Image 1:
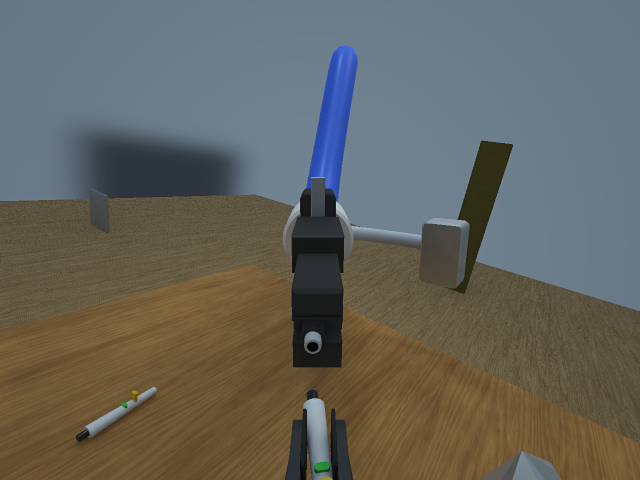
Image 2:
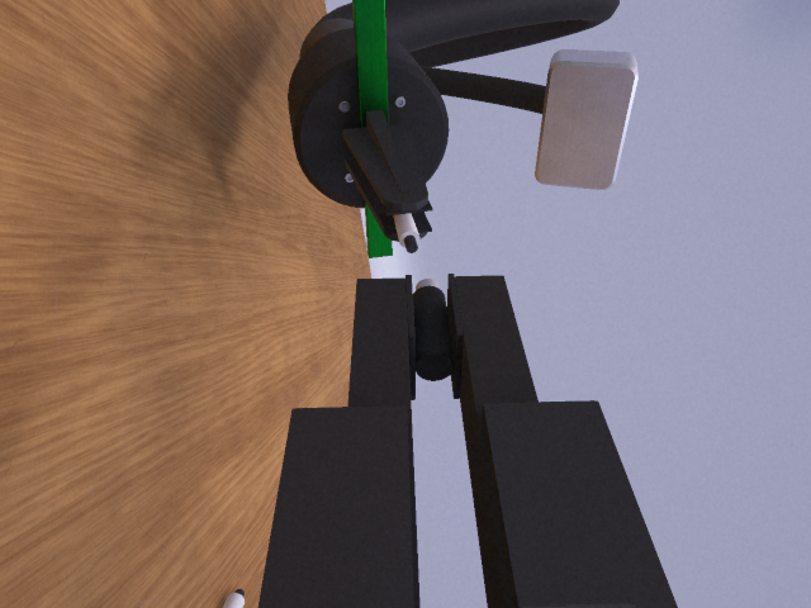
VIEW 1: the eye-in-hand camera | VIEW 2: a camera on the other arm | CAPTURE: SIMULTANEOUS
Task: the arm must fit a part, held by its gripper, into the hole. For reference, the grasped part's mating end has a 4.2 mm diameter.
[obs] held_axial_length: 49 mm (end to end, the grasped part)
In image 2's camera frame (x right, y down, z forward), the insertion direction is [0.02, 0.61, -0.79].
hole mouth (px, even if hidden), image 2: (427, 287)
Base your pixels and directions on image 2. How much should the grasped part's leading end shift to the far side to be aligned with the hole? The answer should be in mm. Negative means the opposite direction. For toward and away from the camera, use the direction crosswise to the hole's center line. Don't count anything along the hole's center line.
0.5
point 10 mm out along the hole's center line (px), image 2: (425, 269)
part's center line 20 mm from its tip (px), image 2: (402, 215)
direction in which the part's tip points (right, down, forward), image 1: [-0.12, -0.42, 0.90]
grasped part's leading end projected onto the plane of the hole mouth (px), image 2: (414, 287)
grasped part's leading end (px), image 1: (312, 393)
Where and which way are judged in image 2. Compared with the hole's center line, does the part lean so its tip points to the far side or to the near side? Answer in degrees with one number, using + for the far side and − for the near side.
8
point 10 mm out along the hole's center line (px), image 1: (312, 361)
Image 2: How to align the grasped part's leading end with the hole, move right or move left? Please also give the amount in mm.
right, 3.9 mm
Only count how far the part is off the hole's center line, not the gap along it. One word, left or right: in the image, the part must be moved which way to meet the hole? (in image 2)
right
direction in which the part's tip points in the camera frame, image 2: [0.17, 0.69, -0.70]
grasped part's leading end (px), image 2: (412, 248)
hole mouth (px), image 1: (312, 346)
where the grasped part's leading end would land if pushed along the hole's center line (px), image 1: (313, 354)
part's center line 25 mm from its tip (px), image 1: (321, 466)
